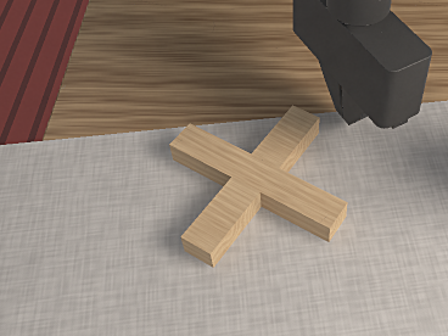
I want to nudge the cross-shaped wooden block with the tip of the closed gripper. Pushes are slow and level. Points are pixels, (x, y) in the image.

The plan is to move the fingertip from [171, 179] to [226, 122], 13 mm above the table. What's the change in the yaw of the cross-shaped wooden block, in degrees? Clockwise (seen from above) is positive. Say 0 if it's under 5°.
35
